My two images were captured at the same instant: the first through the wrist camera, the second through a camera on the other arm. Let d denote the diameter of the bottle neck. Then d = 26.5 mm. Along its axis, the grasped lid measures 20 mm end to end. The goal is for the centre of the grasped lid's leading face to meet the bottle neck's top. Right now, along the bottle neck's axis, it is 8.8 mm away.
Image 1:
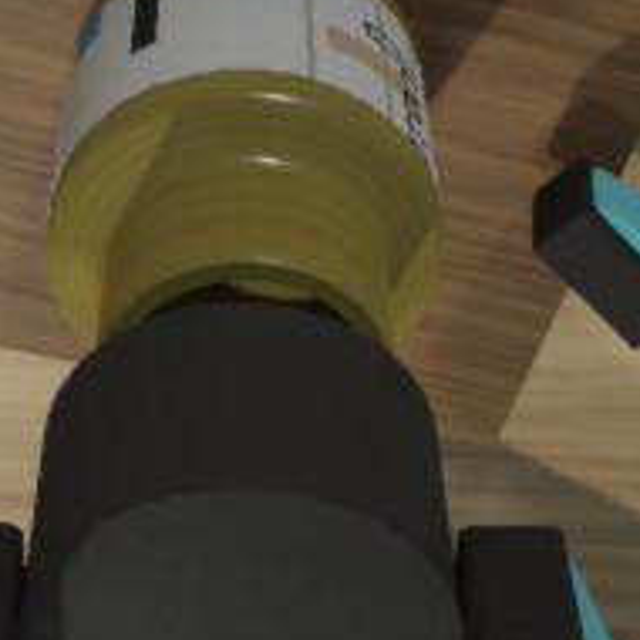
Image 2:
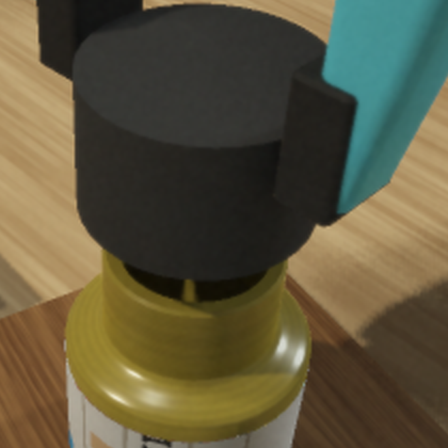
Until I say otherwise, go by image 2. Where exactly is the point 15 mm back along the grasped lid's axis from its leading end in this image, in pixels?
[204, 104]
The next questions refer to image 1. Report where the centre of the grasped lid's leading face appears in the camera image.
[240, 452]
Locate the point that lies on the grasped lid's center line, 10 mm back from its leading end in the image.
[240, 544]
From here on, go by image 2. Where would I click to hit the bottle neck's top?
[194, 248]
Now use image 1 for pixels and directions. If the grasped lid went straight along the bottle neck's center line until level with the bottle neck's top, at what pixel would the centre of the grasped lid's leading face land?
[240, 379]
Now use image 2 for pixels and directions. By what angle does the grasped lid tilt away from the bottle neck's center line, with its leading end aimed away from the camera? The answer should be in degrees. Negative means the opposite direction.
0
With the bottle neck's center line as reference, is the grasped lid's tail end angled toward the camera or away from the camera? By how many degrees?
0 degrees
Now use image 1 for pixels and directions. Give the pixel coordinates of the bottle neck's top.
[244, 377]
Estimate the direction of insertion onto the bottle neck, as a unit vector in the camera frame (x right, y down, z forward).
[0.01, -0.54, 0.84]
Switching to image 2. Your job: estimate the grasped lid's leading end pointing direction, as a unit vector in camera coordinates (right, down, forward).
[0.00, 0.71, 0.70]
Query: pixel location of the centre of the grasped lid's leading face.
[196, 199]
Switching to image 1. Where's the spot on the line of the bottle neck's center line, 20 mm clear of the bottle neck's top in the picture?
[244, 553]
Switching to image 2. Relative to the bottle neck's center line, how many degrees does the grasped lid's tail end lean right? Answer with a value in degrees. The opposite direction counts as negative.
0
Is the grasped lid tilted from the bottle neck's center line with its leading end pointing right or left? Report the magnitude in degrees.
0 degrees
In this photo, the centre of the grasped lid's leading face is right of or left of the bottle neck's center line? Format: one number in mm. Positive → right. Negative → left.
-0.4
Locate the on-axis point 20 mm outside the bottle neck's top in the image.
[205, 130]
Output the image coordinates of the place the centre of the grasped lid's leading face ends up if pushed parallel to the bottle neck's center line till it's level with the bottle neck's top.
[192, 248]
